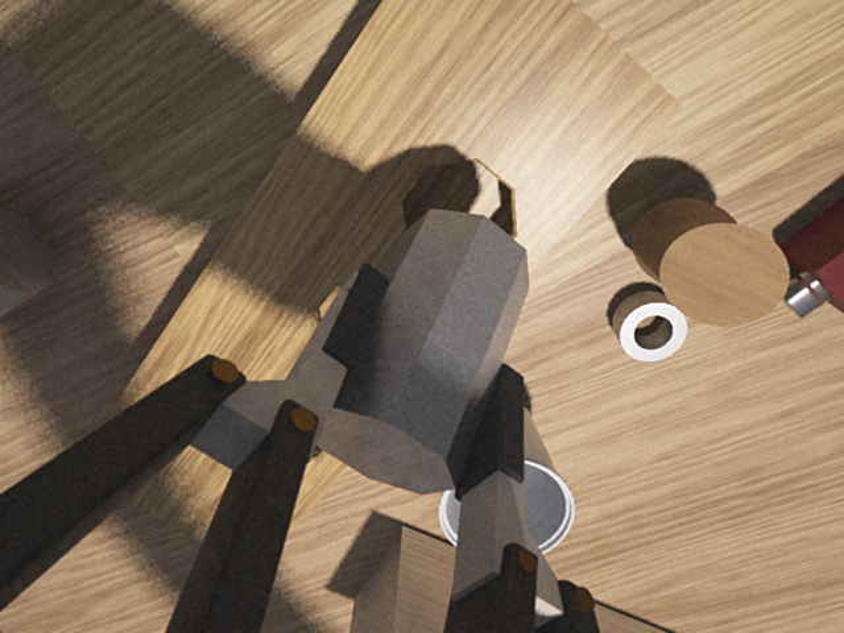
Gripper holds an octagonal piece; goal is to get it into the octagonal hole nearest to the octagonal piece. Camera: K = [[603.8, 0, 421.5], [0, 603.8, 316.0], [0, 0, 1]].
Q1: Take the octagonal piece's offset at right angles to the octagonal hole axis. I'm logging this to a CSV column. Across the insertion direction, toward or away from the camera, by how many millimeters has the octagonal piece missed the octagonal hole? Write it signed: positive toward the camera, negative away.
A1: -2.8

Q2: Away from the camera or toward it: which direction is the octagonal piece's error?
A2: Away from the camera.

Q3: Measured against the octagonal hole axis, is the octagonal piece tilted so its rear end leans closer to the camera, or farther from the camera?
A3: farther

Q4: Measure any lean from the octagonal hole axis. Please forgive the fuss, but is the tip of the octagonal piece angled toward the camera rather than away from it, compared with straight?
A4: Yes

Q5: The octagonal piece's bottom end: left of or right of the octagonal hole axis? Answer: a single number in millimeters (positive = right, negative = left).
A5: 1.3

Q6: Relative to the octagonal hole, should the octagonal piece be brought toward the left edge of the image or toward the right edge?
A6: It should be brought toward the left edge.
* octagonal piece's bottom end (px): [466, 259]
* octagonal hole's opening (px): [458, 219]
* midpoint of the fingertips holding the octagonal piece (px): [430, 339]
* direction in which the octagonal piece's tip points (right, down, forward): [0.36, -0.76, 0.54]
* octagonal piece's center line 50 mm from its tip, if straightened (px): [474, 337]
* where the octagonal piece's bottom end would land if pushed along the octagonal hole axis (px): [462, 226]
